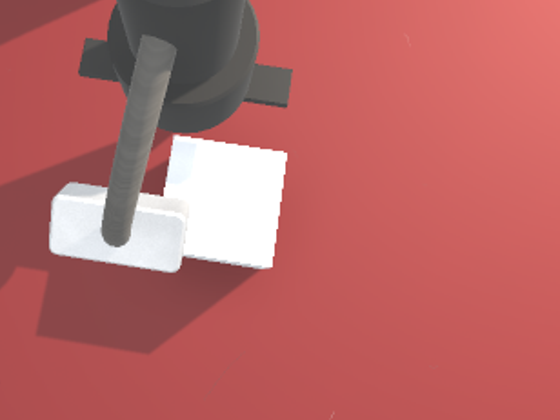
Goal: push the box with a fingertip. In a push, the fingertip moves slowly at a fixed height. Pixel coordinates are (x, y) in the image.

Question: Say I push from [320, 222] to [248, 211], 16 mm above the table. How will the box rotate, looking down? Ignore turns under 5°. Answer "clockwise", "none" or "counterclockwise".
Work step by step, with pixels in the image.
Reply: In the image, it goes mostly left.
The center of mass is at [220, 205].
The push's line passes through the center of mass.
Pushing left, through the center of mass, slides it with almost no turn.
Answer: none
